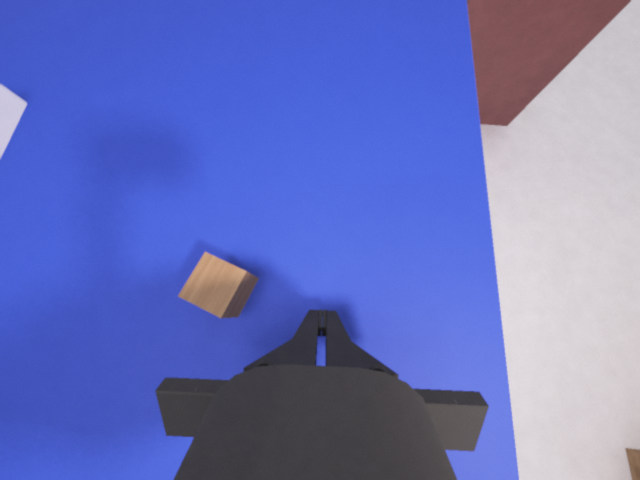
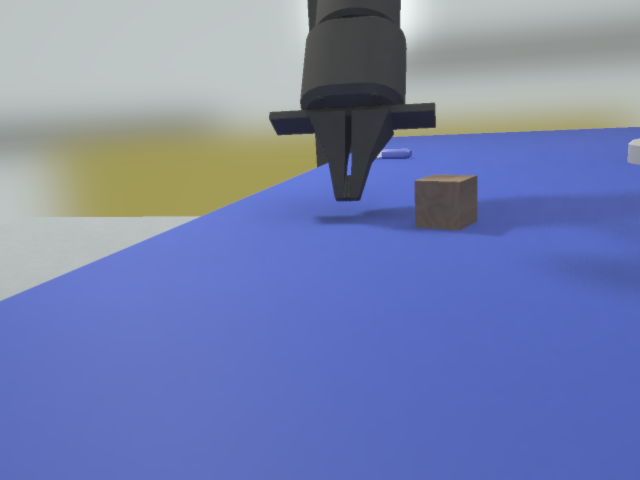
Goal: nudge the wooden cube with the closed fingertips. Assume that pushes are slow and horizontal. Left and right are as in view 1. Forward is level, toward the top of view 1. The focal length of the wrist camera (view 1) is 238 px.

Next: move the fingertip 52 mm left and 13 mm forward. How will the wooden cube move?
It slides along with almost no turn.

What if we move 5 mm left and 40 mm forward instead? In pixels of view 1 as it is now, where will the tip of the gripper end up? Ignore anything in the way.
(314, 246)

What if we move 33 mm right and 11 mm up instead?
(385, 313)

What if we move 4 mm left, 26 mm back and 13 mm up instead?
(314, 369)

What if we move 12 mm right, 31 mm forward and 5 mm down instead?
(342, 262)
